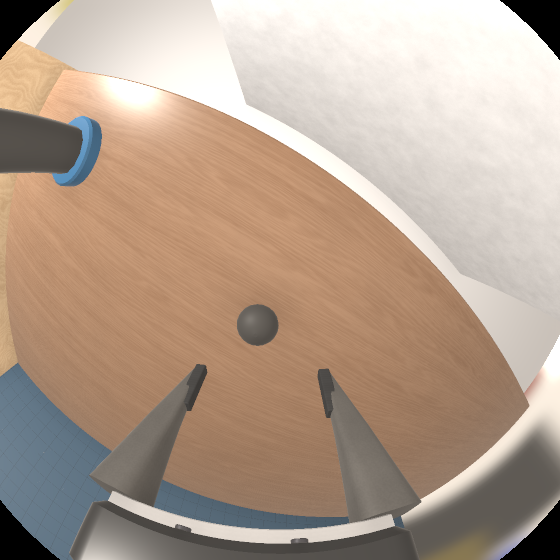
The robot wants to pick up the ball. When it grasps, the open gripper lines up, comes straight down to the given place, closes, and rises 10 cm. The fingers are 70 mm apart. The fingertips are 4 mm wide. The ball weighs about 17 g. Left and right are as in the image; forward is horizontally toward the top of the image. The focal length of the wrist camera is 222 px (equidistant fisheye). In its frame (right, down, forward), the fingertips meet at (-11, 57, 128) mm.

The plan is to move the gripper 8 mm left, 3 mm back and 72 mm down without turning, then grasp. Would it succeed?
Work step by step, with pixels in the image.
Open fingertips: (221, 323) and (297, 325)
Their height above the table: 19 mm
Way in: clear.
The fingers overlap it by 19 mm from their tips.
Width at the pads: 37 mm
Once gripped, the pads press on it head-on.
Weight: about 17 g
Center of mass: (257, 324), 1 mm horizontally from the middle of where it's gripped
The pads can hold that.
Answer: Yes

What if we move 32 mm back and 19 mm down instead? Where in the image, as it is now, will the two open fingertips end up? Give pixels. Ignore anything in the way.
(220, 385) and (310, 388)

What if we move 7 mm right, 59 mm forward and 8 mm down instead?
(209, 276) and (335, 278)
